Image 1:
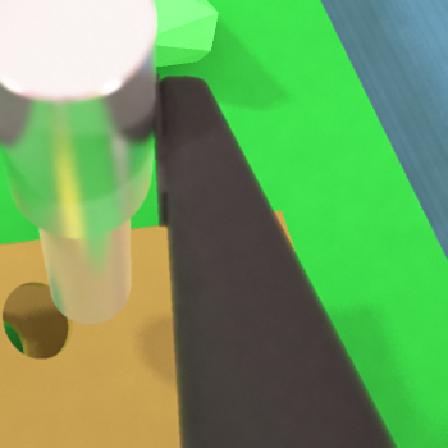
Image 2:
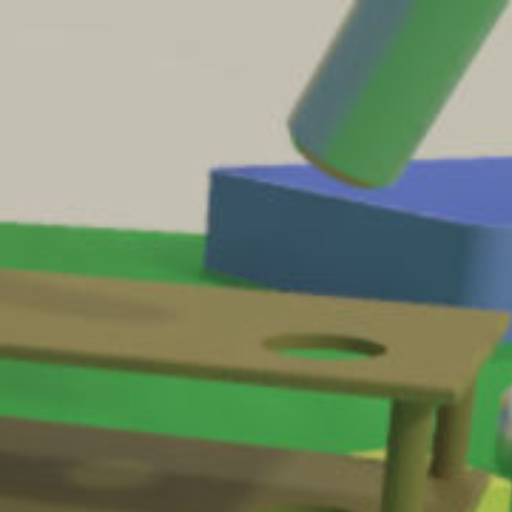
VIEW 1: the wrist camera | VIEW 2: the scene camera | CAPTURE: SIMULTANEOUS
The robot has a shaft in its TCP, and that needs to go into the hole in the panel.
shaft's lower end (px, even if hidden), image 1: (90,286)
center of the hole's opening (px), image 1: (38,320)
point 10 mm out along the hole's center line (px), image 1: (59,305)
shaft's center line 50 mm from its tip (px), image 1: (80,175)
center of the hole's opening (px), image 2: (323,346)
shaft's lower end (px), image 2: (334,161)
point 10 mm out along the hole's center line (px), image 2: (330,265)
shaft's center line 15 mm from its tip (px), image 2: (402,48)
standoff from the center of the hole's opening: 22 mm
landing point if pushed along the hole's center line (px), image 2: (318,345)
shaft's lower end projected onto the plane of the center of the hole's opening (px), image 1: (41,320)
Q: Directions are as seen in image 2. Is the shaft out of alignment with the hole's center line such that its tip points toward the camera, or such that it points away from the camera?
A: away
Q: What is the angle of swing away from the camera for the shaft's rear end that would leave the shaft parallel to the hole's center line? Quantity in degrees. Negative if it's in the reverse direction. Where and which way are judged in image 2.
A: 13
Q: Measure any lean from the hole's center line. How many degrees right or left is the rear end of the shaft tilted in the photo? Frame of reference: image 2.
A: 26° right.
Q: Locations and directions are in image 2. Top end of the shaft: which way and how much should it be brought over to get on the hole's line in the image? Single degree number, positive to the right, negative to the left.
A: -26°
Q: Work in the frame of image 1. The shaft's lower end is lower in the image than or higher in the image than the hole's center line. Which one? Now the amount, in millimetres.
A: 0 mm
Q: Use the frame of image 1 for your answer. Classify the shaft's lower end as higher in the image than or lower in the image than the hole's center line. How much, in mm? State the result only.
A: 0 mm
